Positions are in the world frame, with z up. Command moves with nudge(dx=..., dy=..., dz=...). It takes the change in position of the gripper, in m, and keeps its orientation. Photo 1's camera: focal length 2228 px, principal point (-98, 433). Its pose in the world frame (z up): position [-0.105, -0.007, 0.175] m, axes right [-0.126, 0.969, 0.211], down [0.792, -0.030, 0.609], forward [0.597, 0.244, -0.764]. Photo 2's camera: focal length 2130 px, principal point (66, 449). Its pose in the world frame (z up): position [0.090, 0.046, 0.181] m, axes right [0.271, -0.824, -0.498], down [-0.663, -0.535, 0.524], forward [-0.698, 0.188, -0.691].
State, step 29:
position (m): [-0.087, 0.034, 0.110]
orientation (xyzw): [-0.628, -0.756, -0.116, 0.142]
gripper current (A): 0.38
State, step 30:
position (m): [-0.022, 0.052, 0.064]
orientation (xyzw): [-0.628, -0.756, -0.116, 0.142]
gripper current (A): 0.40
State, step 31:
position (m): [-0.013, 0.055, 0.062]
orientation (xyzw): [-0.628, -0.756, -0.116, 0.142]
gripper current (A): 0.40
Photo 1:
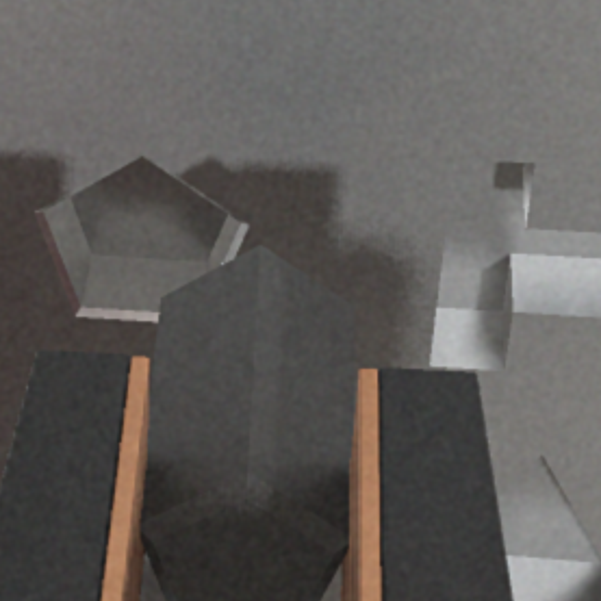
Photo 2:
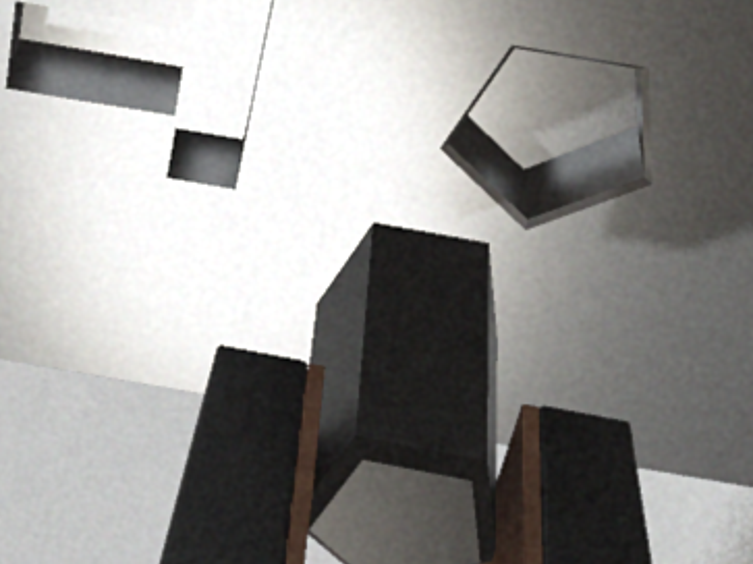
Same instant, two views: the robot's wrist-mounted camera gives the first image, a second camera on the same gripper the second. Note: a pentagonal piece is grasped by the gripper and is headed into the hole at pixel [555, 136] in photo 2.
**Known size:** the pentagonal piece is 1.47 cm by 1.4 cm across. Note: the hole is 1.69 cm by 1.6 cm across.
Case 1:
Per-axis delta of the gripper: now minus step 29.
[0.074, 0.021, -0.048]
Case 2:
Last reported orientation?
[-0.628, -0.756, -0.116, 0.142]
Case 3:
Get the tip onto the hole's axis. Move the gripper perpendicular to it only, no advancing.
nudge(dx=0.007, dy=-0.009, dz=-0.004)
